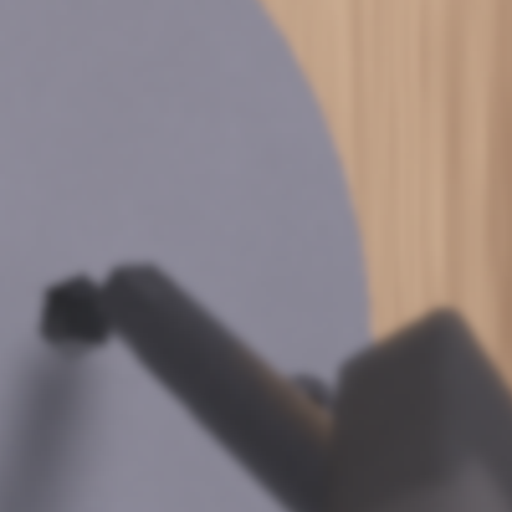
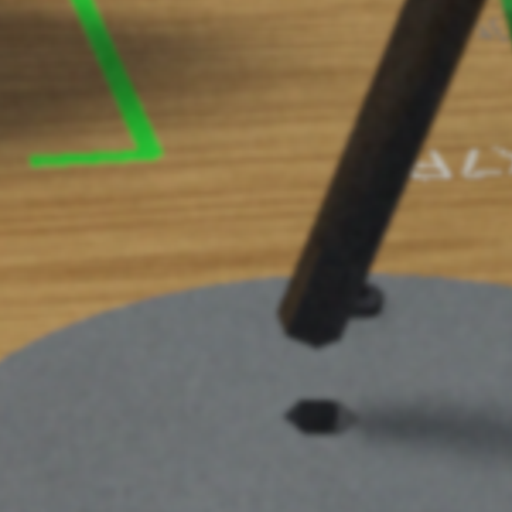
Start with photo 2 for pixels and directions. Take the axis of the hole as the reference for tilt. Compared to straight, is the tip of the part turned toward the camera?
No
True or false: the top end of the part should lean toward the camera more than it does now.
False
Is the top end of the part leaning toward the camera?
Yes
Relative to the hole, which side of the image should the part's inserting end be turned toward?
Right
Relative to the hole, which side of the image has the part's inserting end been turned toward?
Left
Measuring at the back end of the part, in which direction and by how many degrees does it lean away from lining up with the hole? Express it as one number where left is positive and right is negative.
-16°
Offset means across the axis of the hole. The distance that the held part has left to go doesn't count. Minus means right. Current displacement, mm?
1.9 mm
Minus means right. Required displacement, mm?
-1.9 mm
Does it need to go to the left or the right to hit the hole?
right
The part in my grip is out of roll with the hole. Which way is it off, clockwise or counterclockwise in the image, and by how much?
Clockwise, by 15°.
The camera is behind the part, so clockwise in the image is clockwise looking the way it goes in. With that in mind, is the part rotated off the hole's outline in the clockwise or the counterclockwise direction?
It's rotated off in the clockwise direction.
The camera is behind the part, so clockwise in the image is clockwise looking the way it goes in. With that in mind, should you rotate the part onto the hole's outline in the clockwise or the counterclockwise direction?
Rotate it in the counterclockwise direction.
